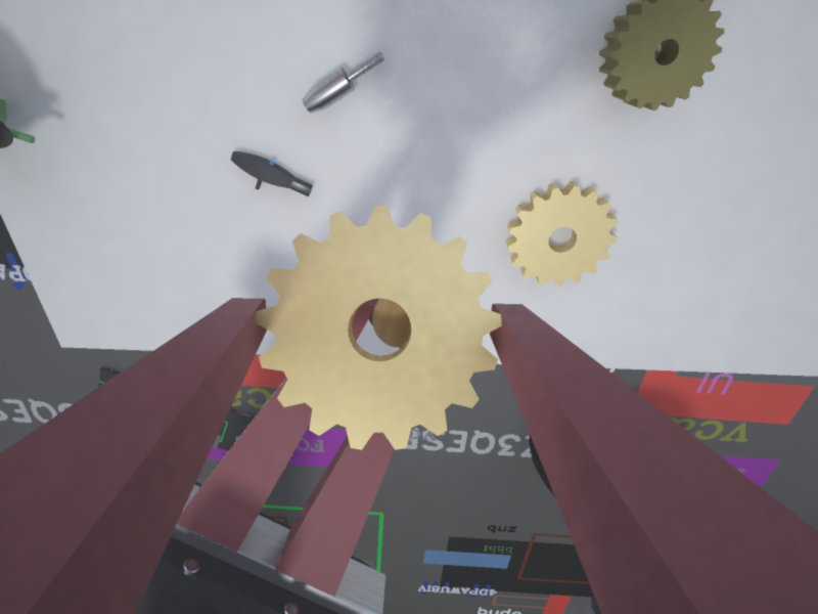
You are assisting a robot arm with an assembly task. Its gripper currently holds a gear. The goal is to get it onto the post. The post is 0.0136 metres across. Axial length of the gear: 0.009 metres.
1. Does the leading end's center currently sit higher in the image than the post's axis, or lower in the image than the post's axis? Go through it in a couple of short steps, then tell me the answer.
Leading end at (381, 326), post at (400, 320)
Gap along the axis ≈ 1.6 mm
Pushed straight on, it lands at (381, 325)
Its miss has a component of 5.3 px down in the image
Scale that way ≈ 4.07 px/mm
Offset = 5.3 / 4.07 = 1.3 mm
Final answer: lower

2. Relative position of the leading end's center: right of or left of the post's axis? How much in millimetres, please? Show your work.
Leading end at (381, 326), post at (400, 320)
Gap along the axis ≈ 1.6 mm
Pushed straight on, it lands at (381, 325)
Its miss has a component of 18.7 px left
Scale that way ≈ 4.09 px/mm
Offset = 18.7 / 4.09 = 4.6 mm
Final answer: left, 4.6 mm

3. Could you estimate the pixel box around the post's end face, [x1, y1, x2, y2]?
[372, 292, 427, 347]

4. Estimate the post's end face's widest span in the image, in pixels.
55 px

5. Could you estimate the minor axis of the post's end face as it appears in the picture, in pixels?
55 px

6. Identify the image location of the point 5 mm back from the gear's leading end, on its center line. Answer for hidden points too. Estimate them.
(380, 328)

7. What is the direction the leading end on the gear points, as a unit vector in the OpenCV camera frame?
[-0.04, -0.05, 1.00]

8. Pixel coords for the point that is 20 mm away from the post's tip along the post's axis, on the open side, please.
(402, 329)

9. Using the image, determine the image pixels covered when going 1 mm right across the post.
4.1

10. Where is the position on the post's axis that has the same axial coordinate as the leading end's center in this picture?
(400, 320)
